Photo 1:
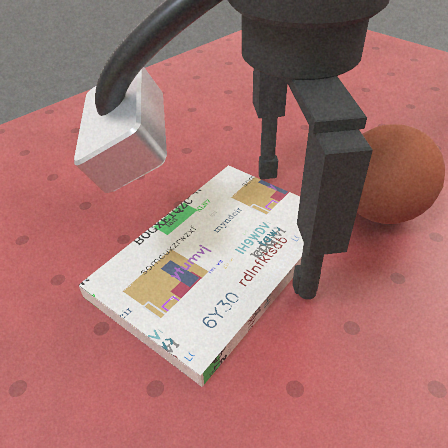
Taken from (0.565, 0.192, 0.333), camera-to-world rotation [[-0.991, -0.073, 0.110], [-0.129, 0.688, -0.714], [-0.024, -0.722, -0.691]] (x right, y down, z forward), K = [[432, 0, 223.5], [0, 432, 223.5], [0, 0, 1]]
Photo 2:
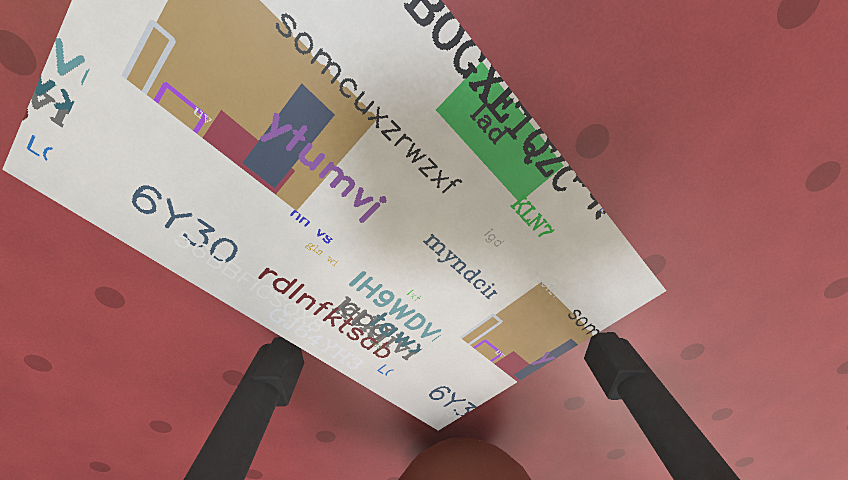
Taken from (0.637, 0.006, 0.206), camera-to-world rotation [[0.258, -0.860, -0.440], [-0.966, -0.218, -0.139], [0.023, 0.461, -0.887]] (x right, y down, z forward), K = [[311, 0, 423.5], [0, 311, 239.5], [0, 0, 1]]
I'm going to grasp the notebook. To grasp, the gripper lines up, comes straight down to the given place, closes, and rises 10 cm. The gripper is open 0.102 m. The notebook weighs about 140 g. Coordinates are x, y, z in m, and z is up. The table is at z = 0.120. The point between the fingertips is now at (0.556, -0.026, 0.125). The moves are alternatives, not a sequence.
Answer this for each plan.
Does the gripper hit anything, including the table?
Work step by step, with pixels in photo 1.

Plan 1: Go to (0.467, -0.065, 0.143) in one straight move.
Path of the gripper's tip: (283, 224) to (414, 176)
Height above the table: 0.005 m to 0.023 m
Nothing is in the way.
Answer: No

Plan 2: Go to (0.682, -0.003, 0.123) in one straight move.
Path of the gripper's tip: (283, 224) to (98, 237)
Height above the table: 0.005 m to 0.003 m
After 0.006 m, a finger hits the notebook at (284, 276).
Answer: Yes

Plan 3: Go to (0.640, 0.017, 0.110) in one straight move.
Path of the gripper's tip: (283, 224) to (153, 275)
Height above the table: 0.005 m to -0.010 m
After 0.009 m, a finger hits the notebook at (280, 280).
Answer: Yes

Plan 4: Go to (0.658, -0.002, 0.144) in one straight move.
Path of the gripper's tip: (283, 224) to (126, 217)
Height above the table: 0.005 m to 0.024 m
After 0.006 m, a finger hits the notebook at (284, 276).
Answer: Yes
